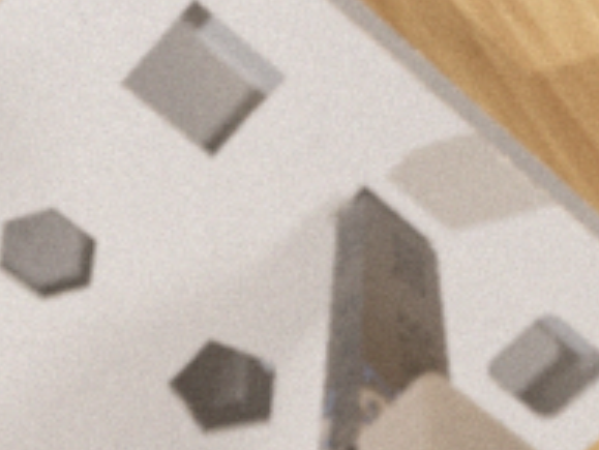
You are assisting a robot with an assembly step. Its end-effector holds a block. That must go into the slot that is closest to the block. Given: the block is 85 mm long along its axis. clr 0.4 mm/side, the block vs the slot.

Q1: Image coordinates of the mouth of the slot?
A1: [384, 231]
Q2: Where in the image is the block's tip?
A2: [387, 234]
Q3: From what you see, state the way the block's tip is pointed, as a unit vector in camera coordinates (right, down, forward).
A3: [0.00, -0.37, 0.93]
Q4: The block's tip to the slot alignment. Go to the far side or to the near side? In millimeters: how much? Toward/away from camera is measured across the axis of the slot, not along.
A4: Far side, 5.0 mm
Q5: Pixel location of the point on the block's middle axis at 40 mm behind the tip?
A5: [389, 368]
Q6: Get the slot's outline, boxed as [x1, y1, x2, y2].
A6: [334, 187, 433, 275]
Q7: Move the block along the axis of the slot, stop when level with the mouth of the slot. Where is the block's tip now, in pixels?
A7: [386, 204]
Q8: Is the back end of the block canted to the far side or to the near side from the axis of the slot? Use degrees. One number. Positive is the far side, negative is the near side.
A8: 0
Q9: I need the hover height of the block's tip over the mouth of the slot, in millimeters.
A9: 12.1 mm
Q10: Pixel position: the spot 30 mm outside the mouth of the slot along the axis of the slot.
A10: [385, 318]
